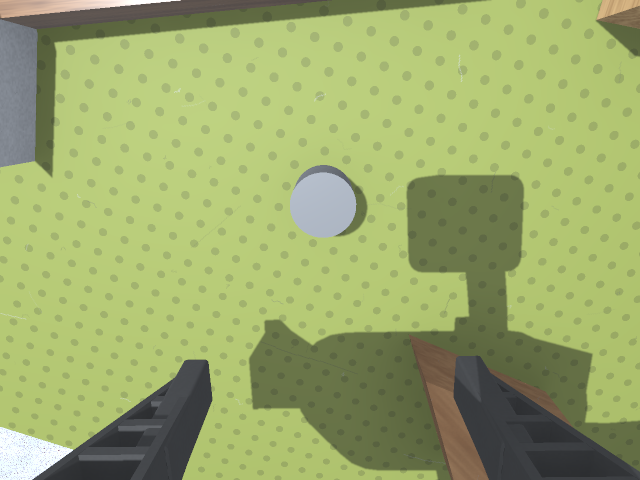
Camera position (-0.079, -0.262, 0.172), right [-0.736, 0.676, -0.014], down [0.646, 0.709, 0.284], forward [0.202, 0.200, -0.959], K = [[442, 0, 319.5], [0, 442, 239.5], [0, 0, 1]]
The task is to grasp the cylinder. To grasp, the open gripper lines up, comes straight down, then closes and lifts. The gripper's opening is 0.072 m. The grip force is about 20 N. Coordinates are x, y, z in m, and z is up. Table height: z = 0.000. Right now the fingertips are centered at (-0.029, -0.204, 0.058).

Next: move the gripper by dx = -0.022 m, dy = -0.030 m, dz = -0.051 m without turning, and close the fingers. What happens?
It's held firmly, and lifts cleanly.
